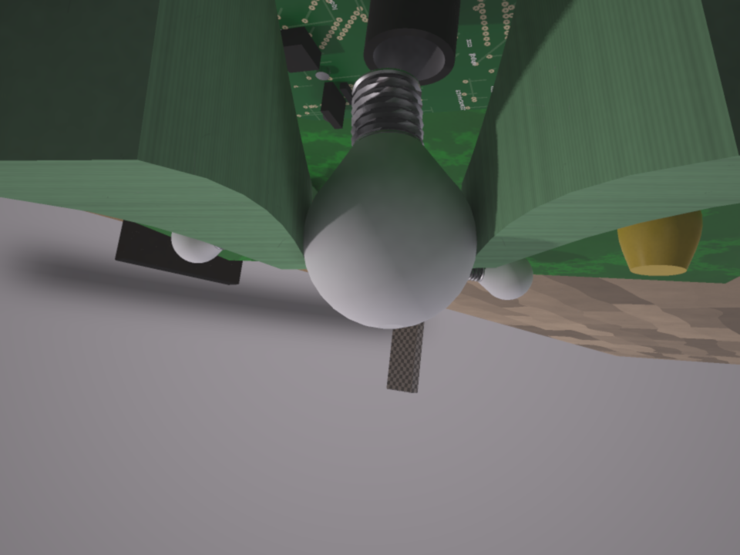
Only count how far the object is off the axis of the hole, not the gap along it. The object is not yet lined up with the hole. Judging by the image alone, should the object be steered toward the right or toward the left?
Toward the right
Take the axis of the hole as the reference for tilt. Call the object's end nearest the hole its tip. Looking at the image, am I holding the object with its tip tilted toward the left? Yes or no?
Yes
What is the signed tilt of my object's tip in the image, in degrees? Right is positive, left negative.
-6.9°
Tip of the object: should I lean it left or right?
Right.
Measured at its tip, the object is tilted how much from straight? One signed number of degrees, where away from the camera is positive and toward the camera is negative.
+5.7°
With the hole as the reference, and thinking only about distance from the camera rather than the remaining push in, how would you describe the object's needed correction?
Further from the camera
